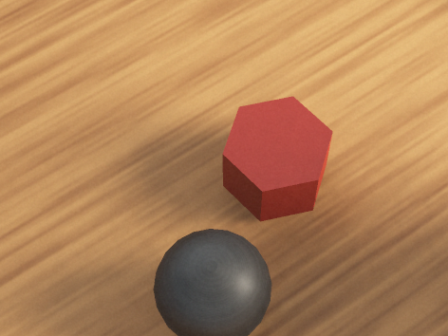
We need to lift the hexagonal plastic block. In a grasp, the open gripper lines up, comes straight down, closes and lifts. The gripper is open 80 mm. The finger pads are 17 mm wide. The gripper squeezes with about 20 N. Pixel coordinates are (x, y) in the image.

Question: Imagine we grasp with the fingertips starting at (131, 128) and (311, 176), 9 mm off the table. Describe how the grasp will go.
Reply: A finger hits the hexagonal plastic block on the way in.
